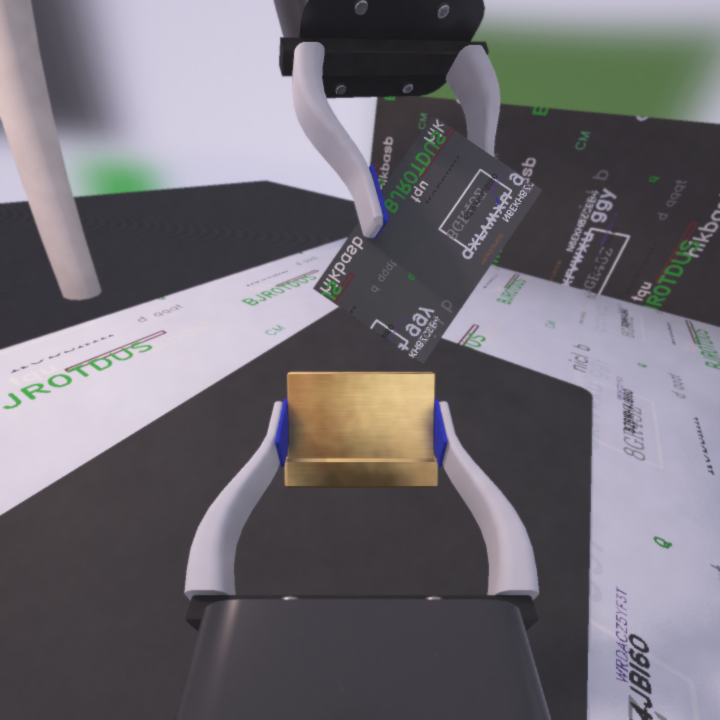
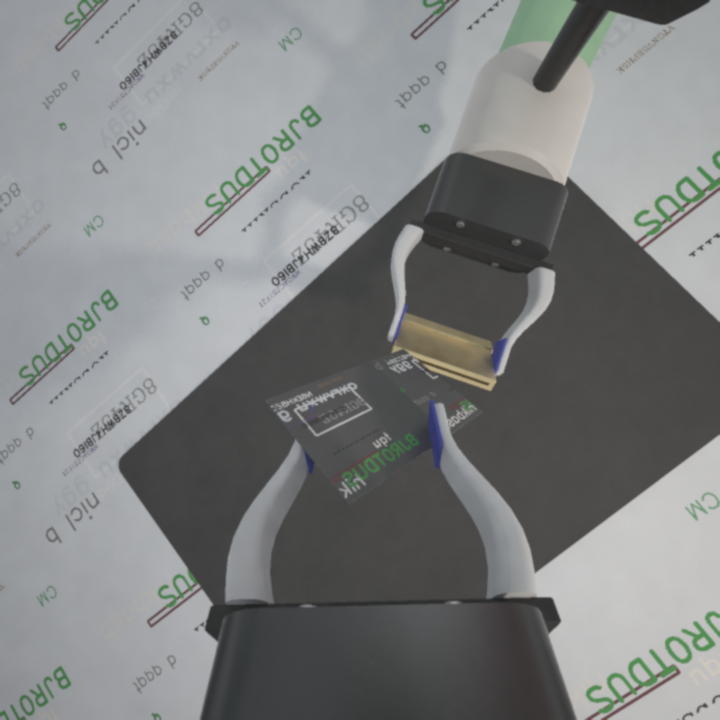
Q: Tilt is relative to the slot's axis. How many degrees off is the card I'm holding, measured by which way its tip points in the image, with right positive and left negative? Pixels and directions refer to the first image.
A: -35°

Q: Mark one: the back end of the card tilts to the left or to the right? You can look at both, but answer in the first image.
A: right

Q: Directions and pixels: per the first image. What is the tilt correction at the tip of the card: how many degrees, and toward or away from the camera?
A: 4° away from the camera

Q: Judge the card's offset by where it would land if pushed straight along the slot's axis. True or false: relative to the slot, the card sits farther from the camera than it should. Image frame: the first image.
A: False

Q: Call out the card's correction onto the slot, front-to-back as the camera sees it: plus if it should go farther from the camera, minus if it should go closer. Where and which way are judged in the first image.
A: +4.8 mm

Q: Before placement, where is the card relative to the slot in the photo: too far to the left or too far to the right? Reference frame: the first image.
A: It's too far to the right.
